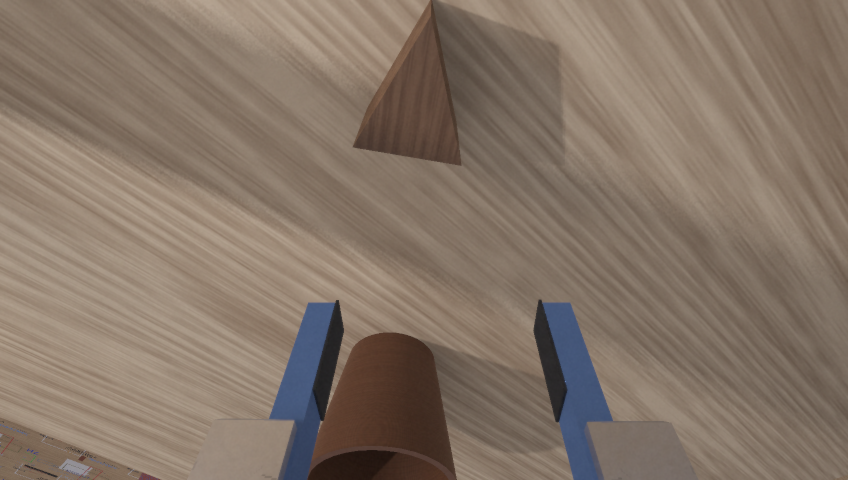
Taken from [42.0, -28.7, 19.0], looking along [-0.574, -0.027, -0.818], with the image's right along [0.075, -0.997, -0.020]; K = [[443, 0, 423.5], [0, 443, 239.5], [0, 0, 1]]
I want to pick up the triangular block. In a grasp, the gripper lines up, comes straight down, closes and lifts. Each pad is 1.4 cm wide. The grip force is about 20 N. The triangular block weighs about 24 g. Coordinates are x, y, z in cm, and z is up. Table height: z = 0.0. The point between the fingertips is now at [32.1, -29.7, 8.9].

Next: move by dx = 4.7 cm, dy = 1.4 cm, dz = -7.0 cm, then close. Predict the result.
It's held firmly, and lifts cleanly.

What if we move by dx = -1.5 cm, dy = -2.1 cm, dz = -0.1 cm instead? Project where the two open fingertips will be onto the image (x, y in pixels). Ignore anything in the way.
[404, 348] and [585, 348]

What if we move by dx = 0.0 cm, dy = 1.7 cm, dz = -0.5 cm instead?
[290, 299] and [478, 299]

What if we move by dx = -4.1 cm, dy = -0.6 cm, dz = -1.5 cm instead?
[365, 364] and [519, 365]

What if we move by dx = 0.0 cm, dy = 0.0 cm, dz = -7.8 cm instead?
[370, 194] and [503, 193]

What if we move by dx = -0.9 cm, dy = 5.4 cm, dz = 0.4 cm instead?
[171, 331] and [362, 331]

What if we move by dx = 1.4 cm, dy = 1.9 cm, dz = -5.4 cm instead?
[316, 190] and [470, 188]

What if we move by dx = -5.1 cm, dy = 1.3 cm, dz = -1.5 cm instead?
[320, 375] and [470, 376]

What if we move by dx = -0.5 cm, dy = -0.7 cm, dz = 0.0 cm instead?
[363, 328] and [552, 328]
